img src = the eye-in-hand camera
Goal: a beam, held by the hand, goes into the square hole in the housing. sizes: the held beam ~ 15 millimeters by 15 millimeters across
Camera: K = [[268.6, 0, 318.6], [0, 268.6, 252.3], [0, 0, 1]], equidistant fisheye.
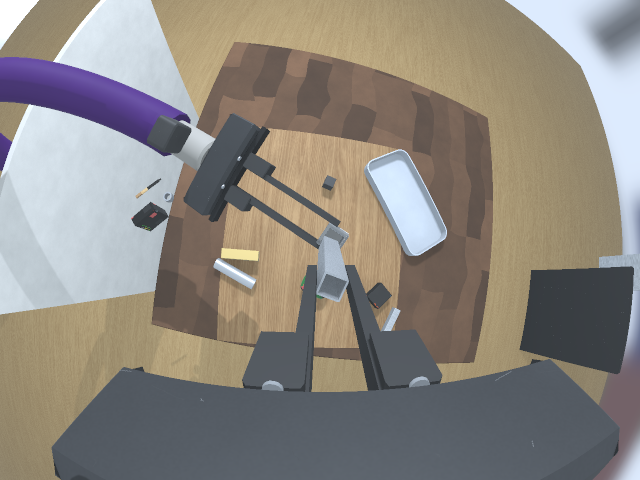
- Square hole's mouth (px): [332, 239]
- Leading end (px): [328, 245]
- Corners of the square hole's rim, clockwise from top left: [330, 227], [344, 237], [334, 251], [320, 242]
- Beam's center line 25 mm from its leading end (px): [328, 251]
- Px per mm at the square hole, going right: 1.0
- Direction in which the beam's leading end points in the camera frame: [0.01, -0.24, 0.97]
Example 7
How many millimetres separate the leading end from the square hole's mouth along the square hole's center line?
Hard to tell when looking along the axis: probably 0 to 7 mm. A side view would settle it.
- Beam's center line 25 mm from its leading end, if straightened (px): [326, 250]
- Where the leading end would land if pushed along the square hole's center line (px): [328, 245]
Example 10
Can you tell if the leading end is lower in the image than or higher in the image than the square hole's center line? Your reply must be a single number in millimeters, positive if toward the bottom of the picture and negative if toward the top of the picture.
+5.5
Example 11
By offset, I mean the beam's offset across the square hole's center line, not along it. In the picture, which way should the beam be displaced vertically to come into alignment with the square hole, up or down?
Up
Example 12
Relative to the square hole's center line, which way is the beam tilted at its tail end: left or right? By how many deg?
4° right
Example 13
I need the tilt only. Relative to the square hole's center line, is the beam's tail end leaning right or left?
Right
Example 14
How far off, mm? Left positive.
3.9 mm
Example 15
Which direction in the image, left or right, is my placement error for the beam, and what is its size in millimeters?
Left, 3.9 mm
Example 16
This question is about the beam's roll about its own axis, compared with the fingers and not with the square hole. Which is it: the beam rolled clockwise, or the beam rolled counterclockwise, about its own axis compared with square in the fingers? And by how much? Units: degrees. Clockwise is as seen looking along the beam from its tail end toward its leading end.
22° clockwise
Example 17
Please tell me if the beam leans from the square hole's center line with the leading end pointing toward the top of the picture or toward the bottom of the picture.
Up
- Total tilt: 5°
